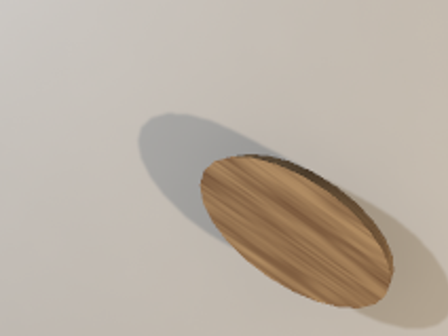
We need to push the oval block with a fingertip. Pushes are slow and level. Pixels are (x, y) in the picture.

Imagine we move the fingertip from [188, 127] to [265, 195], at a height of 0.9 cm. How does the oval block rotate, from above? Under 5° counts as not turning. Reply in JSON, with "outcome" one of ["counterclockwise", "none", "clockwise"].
{"outcome": "none"}
